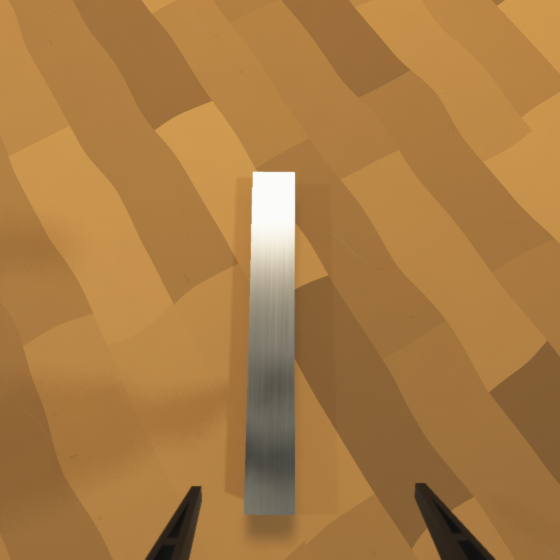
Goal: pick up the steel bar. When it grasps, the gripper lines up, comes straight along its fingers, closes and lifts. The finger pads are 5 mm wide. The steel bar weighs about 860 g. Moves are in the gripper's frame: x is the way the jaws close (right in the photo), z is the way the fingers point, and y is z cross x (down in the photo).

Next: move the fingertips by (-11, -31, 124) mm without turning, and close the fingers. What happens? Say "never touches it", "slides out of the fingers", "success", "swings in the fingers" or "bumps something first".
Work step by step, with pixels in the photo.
Open fingertips: (219, 300) and (328, 300)
Their height above the table: 9 mm
Way in: clear.
The fingers overlap it by 16 mm from their tips.
Width at the pads: 25 mm
Once gripped, the pads press on it head-on.
Weight: about 860 g
Center of mass: (272, 327)
The pads can hold that.
Answer: success

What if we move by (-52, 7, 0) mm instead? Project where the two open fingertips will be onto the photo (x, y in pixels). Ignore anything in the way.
(37, 514) and (250, 511)

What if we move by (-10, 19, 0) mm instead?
(173, 545) and (380, 542)
